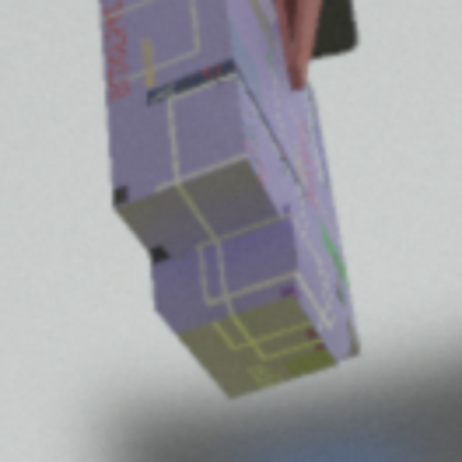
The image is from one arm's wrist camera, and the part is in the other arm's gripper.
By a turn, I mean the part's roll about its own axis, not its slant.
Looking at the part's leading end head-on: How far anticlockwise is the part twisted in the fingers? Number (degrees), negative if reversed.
+12
